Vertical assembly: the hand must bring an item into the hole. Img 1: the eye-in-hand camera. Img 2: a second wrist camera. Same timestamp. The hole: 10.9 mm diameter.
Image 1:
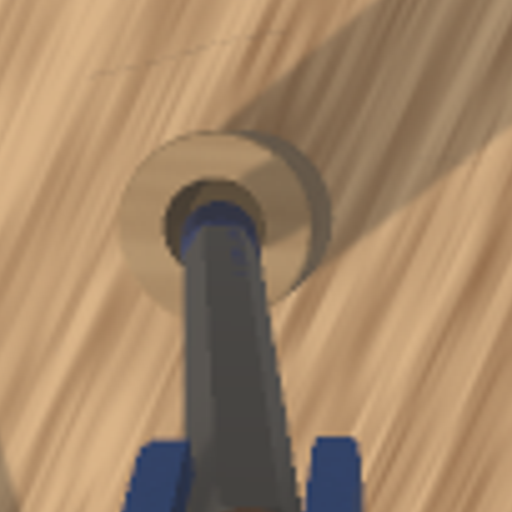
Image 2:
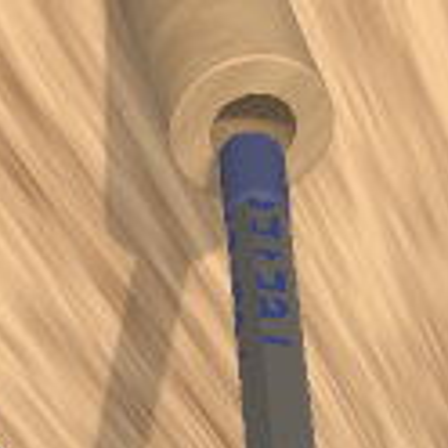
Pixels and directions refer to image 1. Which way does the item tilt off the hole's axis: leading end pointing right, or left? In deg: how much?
7° left

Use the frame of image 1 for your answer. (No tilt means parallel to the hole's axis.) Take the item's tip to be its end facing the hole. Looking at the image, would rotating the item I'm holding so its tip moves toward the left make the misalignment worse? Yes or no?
Yes

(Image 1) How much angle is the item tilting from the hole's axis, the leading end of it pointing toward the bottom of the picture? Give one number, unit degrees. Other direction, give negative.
-8
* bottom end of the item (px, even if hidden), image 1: [219, 236]
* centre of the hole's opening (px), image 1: [214, 228]
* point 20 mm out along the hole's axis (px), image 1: [192, 236]
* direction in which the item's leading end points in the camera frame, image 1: [-0.13, -0.29, 0.95]
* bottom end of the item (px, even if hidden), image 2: [251, 153]
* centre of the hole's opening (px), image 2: [253, 132]
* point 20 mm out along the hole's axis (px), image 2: [296, 242]
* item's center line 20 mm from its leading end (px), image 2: [262, 267]
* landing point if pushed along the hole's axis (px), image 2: [244, 134]
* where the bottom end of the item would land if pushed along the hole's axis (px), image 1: [223, 235]
